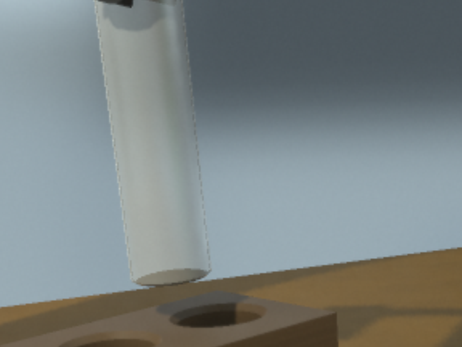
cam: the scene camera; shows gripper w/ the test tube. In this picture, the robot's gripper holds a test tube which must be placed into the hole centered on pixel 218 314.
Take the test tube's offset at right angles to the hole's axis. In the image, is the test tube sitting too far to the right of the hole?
No

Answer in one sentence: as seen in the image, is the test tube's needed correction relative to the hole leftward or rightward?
Its needed correction is rightward.

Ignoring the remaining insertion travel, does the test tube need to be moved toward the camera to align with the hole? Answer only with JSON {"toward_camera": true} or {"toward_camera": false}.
{"toward_camera": true}

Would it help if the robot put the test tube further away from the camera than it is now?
No
